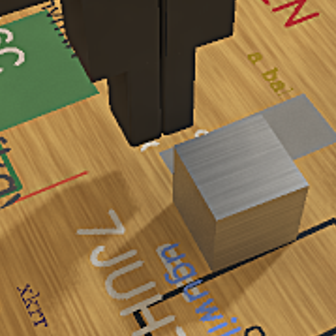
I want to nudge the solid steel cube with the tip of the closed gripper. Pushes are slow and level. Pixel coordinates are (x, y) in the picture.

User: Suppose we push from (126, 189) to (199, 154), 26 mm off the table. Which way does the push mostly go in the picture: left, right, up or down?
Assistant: right

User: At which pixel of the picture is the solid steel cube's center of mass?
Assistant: (236, 193)

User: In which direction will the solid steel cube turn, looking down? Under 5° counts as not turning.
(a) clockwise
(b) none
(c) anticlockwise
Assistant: a
